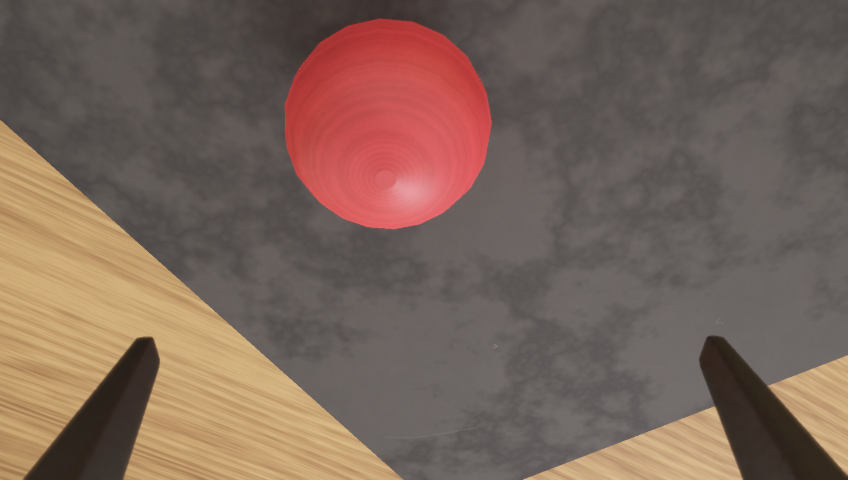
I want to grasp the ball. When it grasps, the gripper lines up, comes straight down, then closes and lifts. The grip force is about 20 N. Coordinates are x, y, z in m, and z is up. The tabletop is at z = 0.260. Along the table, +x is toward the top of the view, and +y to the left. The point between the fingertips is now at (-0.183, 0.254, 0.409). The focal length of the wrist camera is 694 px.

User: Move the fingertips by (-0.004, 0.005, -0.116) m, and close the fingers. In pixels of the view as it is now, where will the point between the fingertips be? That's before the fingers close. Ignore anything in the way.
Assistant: (407, 104)

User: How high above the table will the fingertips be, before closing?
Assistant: 0.032 m

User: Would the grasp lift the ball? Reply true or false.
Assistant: true
